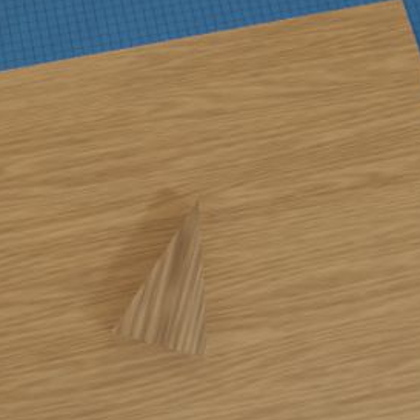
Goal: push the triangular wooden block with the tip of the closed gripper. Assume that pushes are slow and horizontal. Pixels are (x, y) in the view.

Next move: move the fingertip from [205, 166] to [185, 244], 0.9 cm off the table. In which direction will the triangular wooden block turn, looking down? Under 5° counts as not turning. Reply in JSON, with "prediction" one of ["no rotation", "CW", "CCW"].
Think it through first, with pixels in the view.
In the view, it goes mostly down.
The center of mass is at [171, 296].
The push's line passes through the center of mass.
Pushing down, through the center of mass, slides it with almost no turn.
Answer: {"prediction": "no rotation"}
